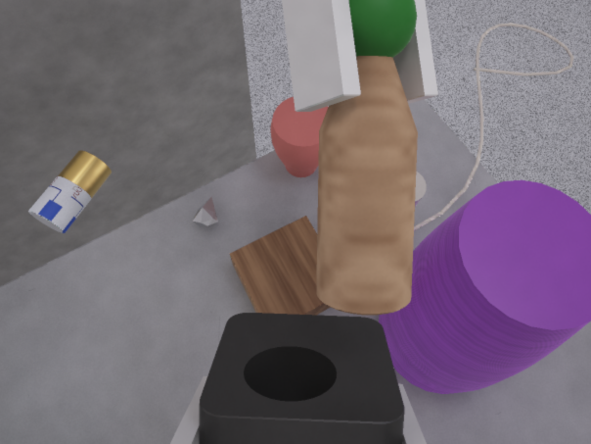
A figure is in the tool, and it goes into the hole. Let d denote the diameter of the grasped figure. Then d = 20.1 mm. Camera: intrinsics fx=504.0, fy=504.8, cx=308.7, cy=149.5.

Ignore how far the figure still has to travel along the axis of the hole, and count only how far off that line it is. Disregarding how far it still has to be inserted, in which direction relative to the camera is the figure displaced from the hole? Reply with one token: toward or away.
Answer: toward

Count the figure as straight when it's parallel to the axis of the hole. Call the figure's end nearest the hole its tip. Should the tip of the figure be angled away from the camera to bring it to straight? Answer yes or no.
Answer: yes

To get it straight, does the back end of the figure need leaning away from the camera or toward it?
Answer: Toward the camera

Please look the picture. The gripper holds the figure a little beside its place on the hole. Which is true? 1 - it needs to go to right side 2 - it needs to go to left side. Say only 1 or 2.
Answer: 2
